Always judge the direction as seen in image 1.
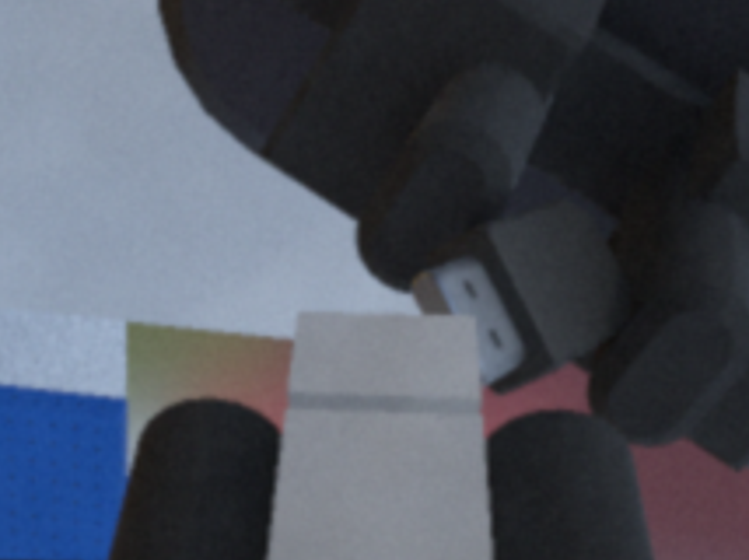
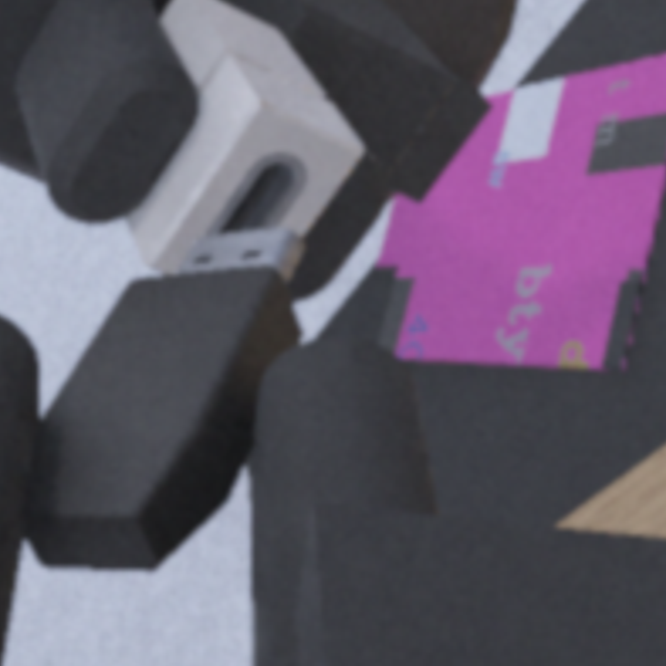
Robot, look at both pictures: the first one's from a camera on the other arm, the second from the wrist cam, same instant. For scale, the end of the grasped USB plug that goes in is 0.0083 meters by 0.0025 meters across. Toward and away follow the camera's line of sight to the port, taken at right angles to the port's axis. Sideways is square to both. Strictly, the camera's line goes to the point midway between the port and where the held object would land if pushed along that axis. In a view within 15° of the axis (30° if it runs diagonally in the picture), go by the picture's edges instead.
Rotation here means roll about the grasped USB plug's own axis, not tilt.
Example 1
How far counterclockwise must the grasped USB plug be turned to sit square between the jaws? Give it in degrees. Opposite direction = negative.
25
